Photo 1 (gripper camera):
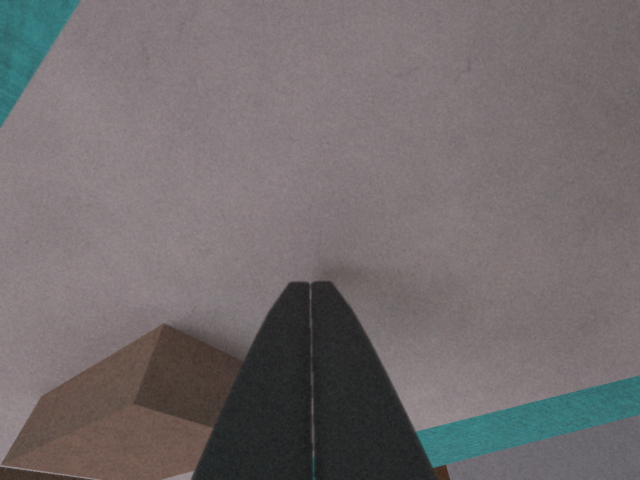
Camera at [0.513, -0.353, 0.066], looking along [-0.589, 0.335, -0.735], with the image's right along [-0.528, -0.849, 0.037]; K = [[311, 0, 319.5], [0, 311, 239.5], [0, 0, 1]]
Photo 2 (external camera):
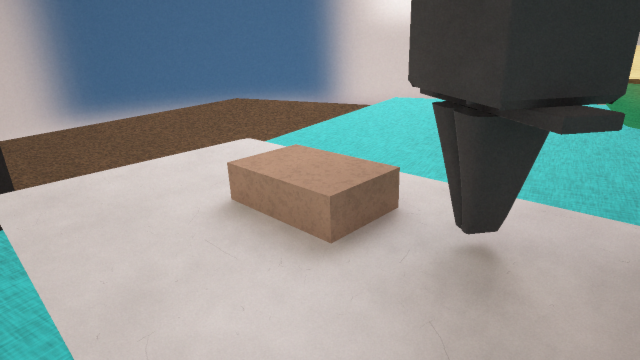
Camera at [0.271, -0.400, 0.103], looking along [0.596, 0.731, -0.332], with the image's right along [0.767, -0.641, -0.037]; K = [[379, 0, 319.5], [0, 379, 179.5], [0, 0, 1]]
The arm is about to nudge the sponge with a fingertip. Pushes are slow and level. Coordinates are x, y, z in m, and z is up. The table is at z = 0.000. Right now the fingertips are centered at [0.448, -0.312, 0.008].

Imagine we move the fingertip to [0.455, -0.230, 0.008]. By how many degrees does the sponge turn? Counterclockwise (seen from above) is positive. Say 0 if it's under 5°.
24
